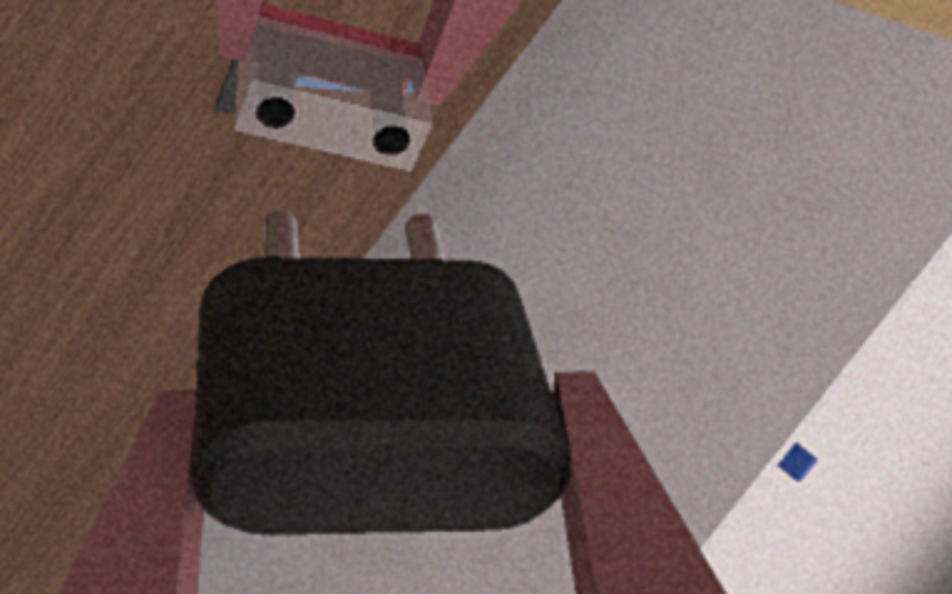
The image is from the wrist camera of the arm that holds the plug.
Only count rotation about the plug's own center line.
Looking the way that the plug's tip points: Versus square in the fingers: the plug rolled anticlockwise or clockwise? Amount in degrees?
Clockwise, 7°
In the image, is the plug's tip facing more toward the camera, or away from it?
Away
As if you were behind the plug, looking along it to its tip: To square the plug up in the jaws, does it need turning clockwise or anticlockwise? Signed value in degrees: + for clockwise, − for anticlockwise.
-7
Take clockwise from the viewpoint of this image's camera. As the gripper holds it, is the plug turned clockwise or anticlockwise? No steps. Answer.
Clockwise
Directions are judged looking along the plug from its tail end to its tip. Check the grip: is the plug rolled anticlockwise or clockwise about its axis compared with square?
Clockwise
